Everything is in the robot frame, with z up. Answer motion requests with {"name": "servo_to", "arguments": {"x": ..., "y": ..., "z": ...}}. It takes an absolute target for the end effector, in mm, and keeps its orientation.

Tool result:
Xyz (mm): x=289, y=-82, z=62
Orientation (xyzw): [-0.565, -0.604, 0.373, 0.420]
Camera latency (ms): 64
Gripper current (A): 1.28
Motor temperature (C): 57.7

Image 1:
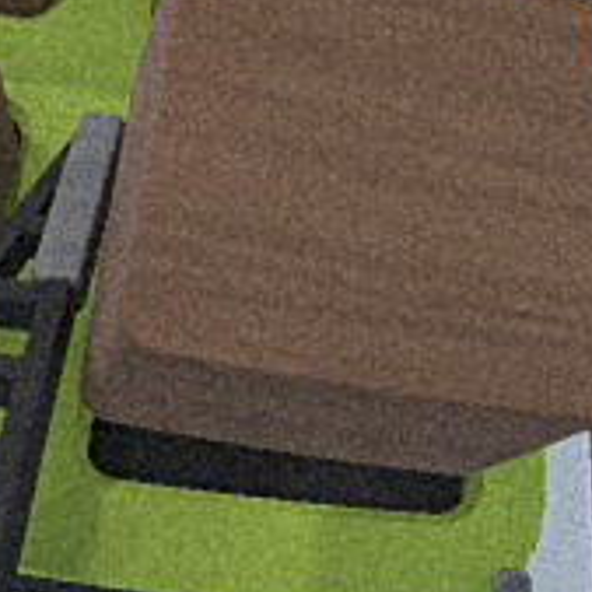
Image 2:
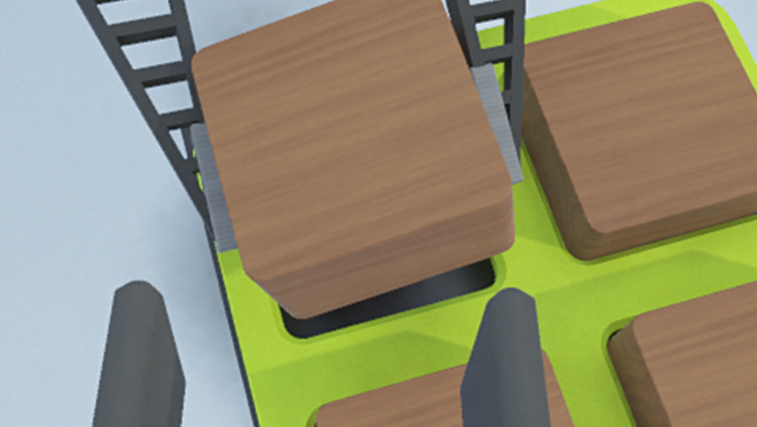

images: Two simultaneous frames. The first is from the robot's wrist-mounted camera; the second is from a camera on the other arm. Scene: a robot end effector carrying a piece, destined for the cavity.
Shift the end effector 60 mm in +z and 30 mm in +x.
{"name": "servo_to", "arguments": {"x": 319, "y": -82, "z": 122}}
